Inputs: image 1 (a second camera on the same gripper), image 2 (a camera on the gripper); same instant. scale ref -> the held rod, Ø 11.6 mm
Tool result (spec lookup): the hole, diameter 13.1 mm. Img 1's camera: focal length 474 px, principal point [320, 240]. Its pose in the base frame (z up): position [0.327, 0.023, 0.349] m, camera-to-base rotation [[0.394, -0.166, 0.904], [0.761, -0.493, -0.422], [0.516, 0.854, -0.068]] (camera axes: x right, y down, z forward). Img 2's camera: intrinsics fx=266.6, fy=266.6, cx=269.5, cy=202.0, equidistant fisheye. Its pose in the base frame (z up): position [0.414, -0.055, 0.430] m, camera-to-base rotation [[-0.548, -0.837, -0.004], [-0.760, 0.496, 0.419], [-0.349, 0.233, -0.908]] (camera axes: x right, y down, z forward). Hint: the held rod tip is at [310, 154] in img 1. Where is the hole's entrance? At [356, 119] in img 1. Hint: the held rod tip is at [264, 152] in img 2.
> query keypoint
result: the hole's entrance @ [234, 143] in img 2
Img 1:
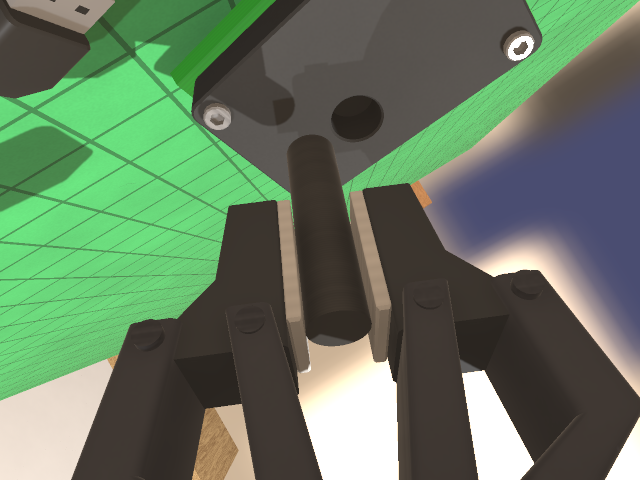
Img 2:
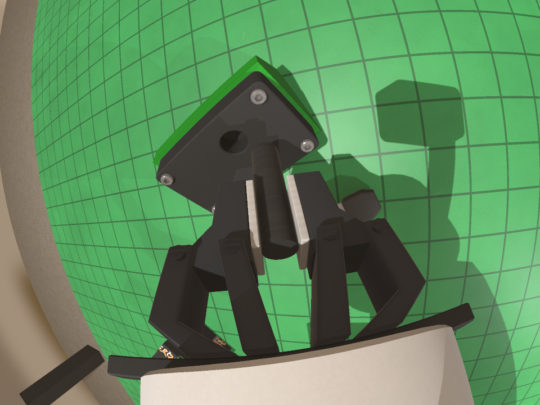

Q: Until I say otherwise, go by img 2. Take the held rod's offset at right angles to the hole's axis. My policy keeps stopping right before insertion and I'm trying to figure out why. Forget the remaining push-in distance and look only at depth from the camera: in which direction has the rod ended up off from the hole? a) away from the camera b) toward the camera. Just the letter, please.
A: b

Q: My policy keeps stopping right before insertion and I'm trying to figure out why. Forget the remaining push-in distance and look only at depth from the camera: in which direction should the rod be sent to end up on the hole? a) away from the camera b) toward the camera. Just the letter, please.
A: a

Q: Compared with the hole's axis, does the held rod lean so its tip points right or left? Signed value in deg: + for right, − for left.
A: 0

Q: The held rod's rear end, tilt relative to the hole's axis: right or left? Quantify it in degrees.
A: 0°
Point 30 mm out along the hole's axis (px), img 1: [379, 199]
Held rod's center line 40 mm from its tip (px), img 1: [332, 288]
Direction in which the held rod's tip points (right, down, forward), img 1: [-0.11, -0.74, 0.66]
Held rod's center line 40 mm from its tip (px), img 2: [276, 227]
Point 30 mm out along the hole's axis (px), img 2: [235, 188]
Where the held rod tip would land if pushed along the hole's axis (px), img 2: [262, 138]
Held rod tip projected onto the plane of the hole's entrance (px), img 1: [306, 127]
